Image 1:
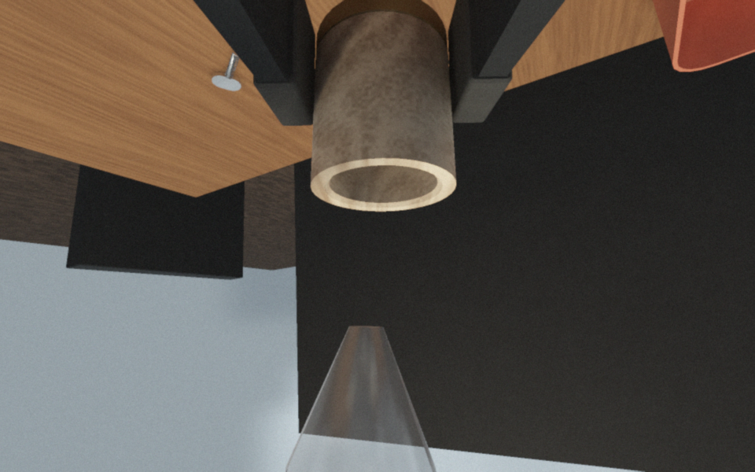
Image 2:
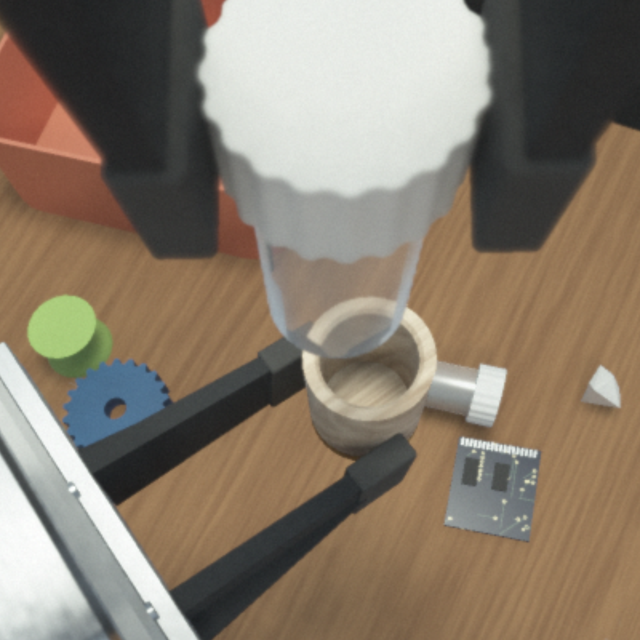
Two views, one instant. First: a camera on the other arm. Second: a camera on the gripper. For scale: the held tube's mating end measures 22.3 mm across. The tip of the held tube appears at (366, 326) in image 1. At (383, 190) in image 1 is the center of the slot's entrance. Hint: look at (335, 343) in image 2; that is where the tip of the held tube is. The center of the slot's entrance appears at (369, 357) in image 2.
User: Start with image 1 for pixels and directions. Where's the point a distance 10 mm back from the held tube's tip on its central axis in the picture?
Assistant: (364, 392)
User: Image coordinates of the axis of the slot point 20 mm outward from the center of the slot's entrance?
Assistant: (384, 284)
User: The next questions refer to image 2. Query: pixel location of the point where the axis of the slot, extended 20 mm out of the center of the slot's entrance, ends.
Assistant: (372, 317)
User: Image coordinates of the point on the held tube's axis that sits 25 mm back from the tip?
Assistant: (338, 277)
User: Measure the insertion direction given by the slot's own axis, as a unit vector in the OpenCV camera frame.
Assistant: [0.06, 0.26, 0.97]
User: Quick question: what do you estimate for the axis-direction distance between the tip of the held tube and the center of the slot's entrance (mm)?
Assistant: 27.8
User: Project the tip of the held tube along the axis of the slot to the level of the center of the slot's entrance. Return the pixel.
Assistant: (337, 395)
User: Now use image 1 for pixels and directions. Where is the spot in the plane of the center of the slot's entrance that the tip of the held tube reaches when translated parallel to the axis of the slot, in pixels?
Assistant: (366, 168)
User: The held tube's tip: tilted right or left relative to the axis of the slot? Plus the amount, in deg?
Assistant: 2 deg right
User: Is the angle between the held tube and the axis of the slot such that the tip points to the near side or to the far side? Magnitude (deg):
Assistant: 0 deg
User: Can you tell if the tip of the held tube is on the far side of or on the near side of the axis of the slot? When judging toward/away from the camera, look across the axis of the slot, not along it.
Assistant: Near side
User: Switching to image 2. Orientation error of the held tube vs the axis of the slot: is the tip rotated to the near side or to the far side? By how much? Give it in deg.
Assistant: 1 deg to the far side
